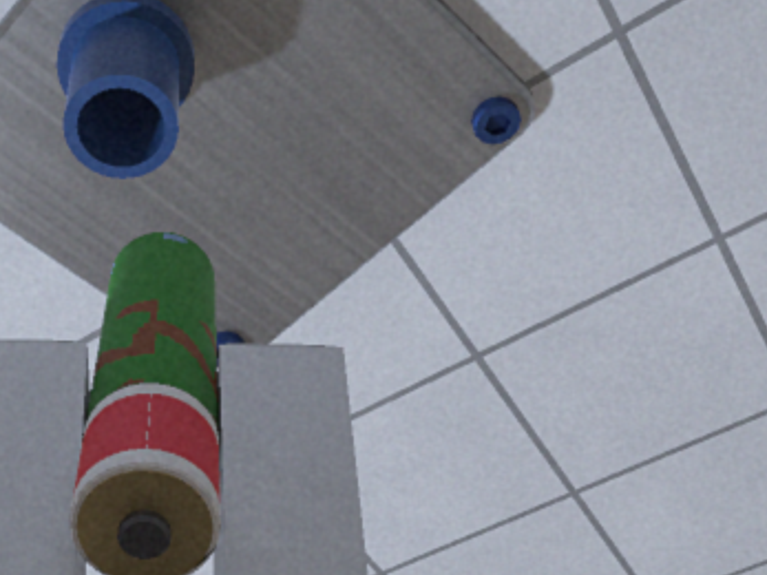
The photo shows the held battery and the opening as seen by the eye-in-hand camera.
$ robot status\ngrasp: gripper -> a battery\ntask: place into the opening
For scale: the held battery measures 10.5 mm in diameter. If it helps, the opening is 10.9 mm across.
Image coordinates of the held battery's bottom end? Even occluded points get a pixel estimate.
(162,279)
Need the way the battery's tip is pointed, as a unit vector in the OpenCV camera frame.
[0.02, -0.51, 0.86]
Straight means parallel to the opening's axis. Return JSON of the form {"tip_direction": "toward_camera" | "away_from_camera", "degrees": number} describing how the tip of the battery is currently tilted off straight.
{"tip_direction": "away_from_camera", "degrees": 14}
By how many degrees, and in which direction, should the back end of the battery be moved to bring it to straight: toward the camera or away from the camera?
14°, away from the camera
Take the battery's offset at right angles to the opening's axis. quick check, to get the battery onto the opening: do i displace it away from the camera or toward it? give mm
away from the camera, 3.6 mm
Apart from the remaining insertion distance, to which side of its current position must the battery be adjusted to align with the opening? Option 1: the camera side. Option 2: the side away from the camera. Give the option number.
2
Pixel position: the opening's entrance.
(120,128)
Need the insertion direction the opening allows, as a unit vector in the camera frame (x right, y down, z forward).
[0.01, -0.70, 0.71]
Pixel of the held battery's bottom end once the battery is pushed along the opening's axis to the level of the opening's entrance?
(167,105)
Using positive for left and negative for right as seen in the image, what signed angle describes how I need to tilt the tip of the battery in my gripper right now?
2°
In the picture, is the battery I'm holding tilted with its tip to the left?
No
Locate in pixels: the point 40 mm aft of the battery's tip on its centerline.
(147,497)
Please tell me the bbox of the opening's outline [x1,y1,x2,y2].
[76, 87, 164, 167]
